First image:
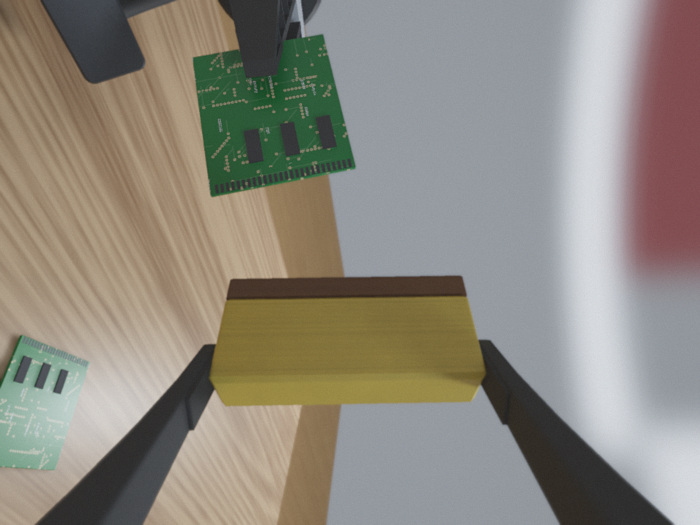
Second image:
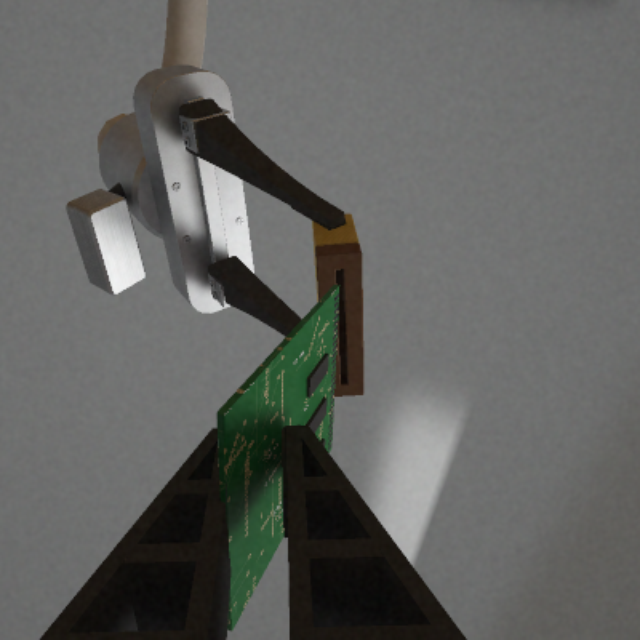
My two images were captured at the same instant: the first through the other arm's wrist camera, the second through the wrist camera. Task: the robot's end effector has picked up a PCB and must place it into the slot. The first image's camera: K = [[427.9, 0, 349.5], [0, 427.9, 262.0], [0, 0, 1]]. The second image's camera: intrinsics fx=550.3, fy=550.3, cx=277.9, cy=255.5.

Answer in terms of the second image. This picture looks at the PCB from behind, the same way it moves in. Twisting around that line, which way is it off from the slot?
Clockwise.

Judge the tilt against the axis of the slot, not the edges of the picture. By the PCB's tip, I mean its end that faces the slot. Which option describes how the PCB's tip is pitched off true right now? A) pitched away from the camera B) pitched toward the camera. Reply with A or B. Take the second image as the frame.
A

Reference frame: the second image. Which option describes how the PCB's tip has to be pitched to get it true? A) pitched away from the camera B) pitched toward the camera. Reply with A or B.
B

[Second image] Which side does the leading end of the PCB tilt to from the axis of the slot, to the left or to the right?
Right

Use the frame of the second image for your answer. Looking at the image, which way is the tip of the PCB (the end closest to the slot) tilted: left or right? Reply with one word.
right

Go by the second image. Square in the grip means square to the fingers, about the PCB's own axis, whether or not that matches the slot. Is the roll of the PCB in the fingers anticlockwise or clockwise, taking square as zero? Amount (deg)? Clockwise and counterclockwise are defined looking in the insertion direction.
2° clockwise

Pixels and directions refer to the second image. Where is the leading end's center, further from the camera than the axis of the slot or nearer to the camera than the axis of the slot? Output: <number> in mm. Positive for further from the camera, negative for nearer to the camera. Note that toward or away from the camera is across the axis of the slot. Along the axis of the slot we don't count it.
-23.1

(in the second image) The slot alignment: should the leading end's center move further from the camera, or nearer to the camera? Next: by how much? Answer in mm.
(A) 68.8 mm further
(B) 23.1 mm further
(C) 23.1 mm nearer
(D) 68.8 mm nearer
B
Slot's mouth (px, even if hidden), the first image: [346, 292]
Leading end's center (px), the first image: [284, 182]
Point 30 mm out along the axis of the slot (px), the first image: [345, 225]
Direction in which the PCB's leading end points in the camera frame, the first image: [0.21, 0.93, -0.29]
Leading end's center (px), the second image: [333, 370]
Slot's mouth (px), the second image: [342, 331]
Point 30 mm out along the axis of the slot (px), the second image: [351, 385]
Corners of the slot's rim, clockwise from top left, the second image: [335, 270], [343, 269], [347, 384], [340, 385]
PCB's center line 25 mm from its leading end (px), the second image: [300, 418]
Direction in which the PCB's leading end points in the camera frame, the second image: [0.42, -0.31, 0.85]
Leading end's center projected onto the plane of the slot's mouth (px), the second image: [322, 283]
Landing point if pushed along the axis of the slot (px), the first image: [270, 280]

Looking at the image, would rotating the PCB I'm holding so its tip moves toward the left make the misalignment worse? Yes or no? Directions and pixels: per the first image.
No

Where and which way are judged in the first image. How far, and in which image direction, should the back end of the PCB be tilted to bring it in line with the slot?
14° to the right
